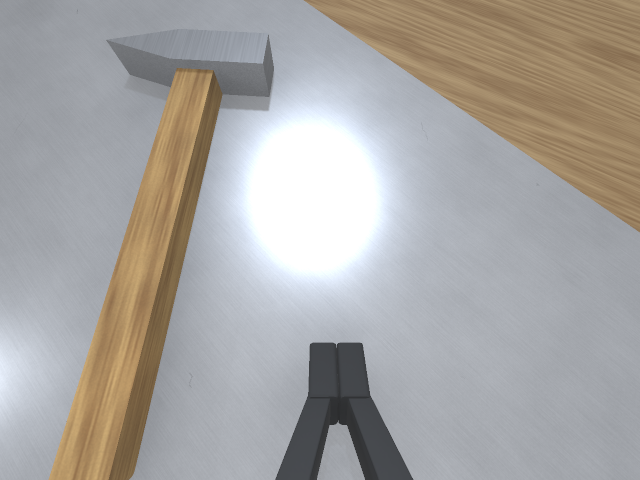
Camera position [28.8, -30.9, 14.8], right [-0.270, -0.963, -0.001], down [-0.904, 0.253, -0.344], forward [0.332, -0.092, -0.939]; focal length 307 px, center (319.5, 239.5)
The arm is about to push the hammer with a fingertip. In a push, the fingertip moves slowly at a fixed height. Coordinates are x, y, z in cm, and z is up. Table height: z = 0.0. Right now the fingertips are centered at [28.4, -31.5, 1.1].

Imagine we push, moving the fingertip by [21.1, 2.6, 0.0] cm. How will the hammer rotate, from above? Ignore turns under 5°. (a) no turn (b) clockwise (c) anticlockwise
c

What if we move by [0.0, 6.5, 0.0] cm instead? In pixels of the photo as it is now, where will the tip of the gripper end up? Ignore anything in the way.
[178, 404]
